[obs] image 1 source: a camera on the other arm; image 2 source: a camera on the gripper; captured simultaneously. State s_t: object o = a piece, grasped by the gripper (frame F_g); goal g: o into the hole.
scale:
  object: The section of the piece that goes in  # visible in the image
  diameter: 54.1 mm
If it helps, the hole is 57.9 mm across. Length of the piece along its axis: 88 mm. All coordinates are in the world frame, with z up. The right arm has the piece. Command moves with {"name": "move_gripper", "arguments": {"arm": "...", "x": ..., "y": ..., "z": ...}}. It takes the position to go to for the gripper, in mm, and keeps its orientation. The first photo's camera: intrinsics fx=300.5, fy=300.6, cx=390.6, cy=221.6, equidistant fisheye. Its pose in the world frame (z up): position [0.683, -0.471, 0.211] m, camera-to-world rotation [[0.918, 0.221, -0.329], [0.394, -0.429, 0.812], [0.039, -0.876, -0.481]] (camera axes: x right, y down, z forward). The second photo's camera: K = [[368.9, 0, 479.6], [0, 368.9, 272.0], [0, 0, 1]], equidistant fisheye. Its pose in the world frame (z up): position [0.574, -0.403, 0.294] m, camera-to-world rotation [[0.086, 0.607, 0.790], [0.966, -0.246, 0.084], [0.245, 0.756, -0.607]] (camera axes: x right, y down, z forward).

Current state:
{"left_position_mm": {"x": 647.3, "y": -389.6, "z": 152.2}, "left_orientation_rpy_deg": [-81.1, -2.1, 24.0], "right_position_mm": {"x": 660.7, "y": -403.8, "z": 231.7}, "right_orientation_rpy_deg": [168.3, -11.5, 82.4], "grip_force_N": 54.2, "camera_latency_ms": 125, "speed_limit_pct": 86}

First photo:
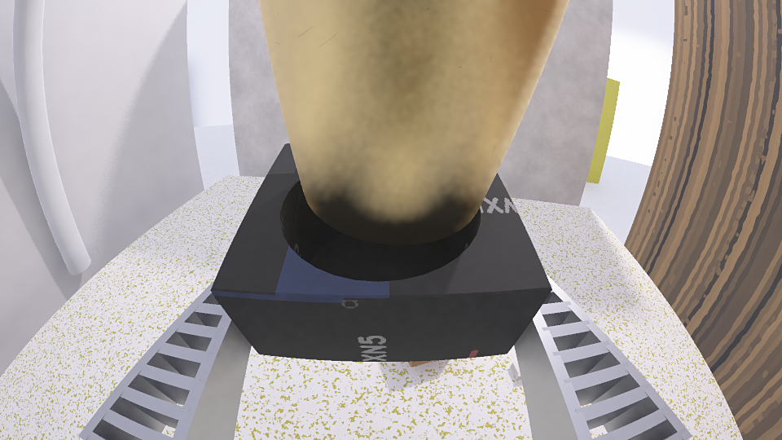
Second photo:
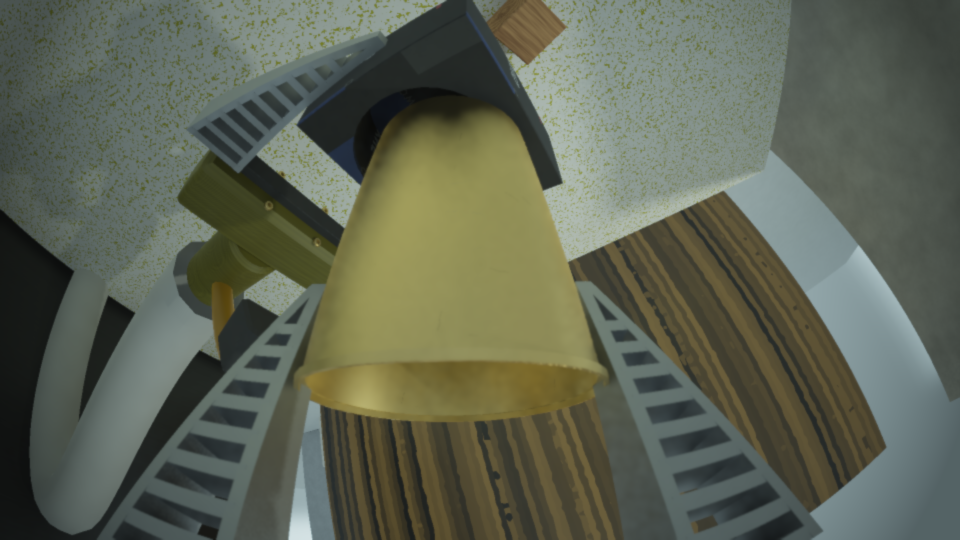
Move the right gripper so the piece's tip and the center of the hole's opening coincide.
{"name": "move_gripper", "arguments": {"arm": "right", "x": 660.2, "y": -412.0, "z": 227.7}}
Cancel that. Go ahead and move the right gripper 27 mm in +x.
{"name": "move_gripper", "arguments": {"arm": "right", "x": 687.7, "y": -403.8, "z": 231.7}}
